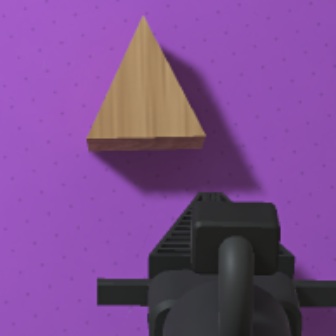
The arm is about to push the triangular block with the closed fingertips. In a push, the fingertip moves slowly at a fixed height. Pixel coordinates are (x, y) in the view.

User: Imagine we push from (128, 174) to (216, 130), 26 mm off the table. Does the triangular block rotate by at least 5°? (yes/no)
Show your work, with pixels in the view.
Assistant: In the view, it goes mostly right.
The center of mass is at (144, 103).
The push's line passes below the center of mass.
Pushing right, below the center of mass, turns it counterclockwise.
Answer: yes
